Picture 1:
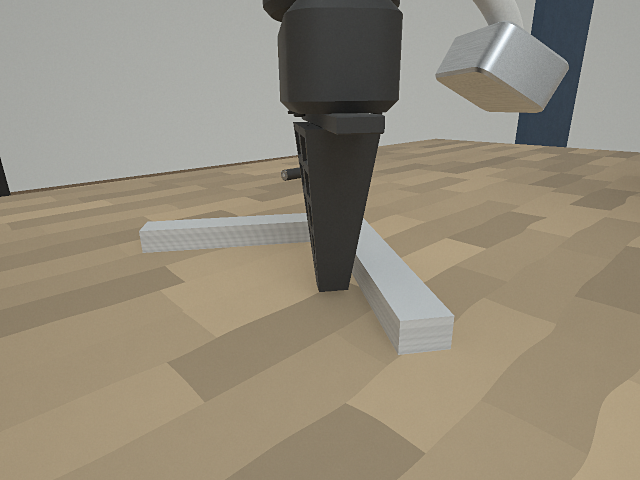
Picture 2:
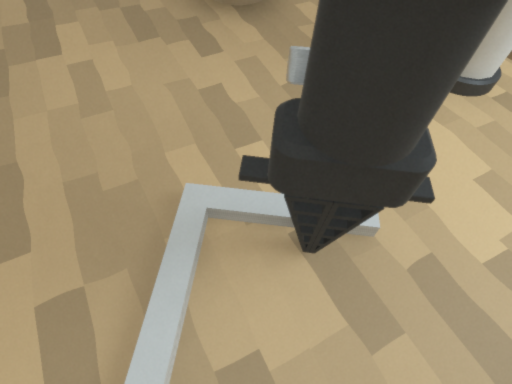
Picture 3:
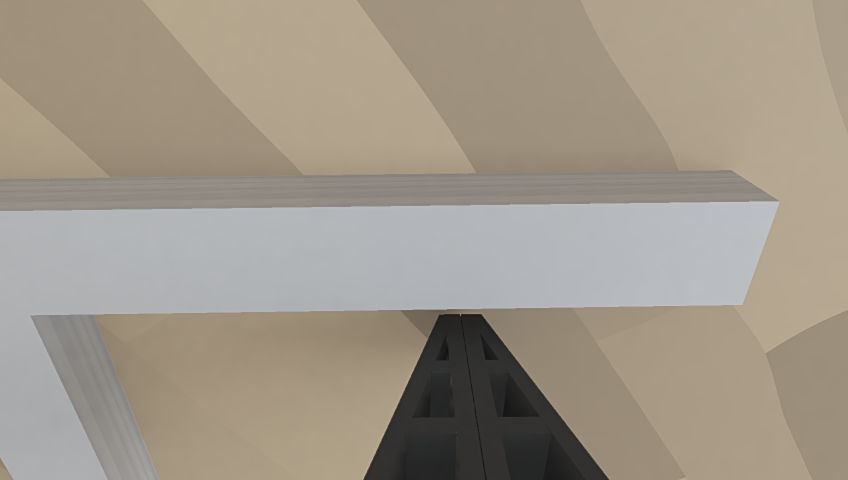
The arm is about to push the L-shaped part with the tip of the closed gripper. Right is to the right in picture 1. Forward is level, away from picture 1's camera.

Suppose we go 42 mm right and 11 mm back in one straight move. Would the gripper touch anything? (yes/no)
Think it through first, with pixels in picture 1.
Path of the gripper's tip: (332, 286) to (416, 296)
Height above the table: 5 mm to 5 mm
After 10 mm, a finger hits the L-shaped part at (363, 263).
Answer: yes
